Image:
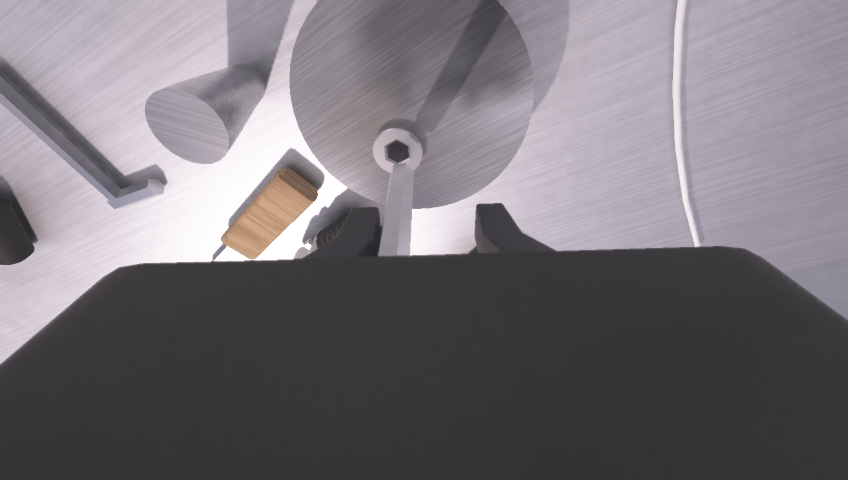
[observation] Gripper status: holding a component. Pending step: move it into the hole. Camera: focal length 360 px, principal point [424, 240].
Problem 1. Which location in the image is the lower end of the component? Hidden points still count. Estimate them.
[402, 173]
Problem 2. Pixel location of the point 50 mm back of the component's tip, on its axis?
[393, 243]
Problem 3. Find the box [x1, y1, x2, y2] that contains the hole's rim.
[386, 141, 408, 163]
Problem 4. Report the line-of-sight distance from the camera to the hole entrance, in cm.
15.0 cm
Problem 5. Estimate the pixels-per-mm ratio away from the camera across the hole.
2.2
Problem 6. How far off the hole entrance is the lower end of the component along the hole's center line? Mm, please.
10 mm
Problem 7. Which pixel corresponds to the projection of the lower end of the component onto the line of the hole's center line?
[394, 165]
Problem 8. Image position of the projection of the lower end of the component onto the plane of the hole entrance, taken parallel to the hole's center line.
[404, 160]
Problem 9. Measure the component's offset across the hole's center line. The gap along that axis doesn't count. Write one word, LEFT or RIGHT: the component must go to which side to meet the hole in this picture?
LEFT
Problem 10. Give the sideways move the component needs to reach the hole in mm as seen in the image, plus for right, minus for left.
-3 mm
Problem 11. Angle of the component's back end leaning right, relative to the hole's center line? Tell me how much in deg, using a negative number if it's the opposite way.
1.4
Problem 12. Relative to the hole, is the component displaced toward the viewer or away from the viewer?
Away from the viewer
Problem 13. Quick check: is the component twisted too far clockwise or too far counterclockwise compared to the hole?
clockwise
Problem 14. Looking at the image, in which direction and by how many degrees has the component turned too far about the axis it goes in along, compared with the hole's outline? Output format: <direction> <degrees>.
clockwise 21.3
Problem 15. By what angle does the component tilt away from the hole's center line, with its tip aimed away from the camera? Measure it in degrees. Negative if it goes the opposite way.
8.8
